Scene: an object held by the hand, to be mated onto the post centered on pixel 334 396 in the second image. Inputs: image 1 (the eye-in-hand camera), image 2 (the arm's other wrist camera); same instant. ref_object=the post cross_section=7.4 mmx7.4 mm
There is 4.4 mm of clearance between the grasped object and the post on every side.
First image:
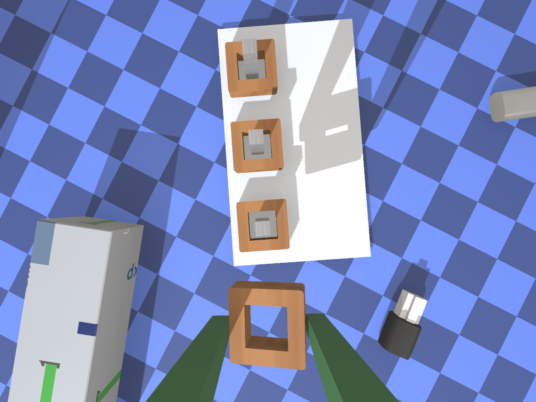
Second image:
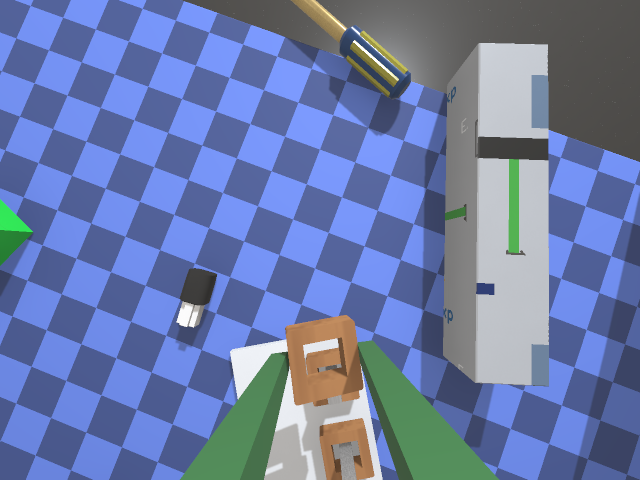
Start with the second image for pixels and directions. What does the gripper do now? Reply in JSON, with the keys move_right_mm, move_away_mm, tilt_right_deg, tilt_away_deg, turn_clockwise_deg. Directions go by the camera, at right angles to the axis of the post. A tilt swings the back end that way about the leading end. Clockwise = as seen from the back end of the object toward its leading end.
{"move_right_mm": 5.0, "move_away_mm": 33.3, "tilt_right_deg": -10, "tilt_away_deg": 1, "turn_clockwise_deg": -3}
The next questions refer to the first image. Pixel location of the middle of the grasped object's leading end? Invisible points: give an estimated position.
[269, 317]
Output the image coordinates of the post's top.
[262, 228]
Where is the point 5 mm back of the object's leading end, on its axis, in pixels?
[267, 322]
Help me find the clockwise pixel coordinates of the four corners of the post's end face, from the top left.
[254, 221], [269, 220], [270, 235], [255, 236]
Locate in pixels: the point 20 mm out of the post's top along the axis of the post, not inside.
[262, 233]
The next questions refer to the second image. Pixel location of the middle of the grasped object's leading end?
[321, 352]
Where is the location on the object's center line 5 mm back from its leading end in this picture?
[323, 357]
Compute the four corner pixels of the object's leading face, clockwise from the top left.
[284, 325], [347, 314], [356, 378], [293, 393]
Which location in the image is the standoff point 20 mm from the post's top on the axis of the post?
[336, 423]
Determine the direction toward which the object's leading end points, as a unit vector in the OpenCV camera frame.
[-0.17, 0.07, 0.98]
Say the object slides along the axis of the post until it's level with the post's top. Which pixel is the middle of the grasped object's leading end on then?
[321, 333]
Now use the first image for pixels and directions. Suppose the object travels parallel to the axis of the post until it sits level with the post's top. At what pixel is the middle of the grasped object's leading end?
[269, 296]
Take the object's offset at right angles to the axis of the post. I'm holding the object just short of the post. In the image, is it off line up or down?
down
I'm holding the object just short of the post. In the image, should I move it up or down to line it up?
up
